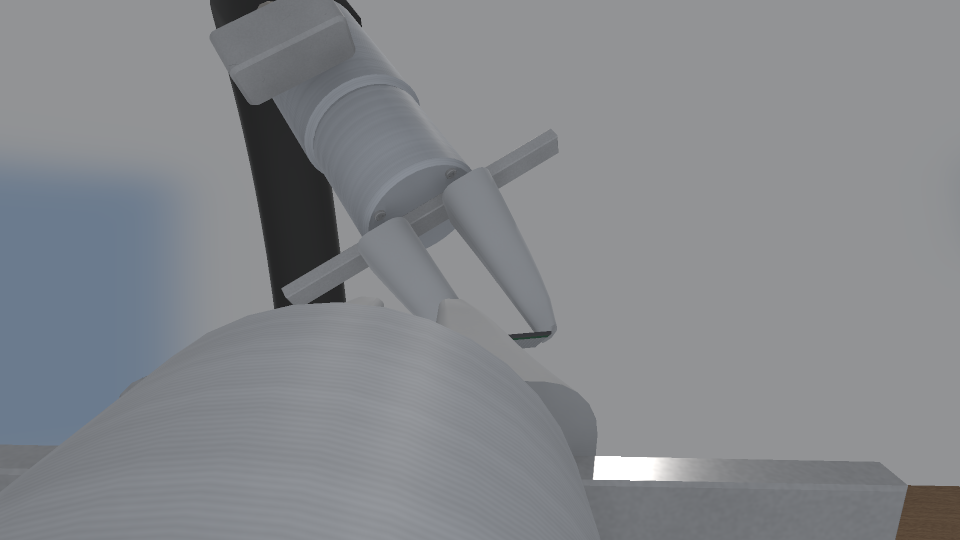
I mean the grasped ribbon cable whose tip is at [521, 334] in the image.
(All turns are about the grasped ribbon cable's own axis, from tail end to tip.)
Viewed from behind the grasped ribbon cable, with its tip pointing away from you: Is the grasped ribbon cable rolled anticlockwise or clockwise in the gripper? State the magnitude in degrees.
27° anticlockwise

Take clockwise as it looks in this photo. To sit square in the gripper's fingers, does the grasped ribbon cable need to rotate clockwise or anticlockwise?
Anticlockwise

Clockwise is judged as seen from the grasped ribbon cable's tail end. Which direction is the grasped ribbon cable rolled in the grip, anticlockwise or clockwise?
Anticlockwise
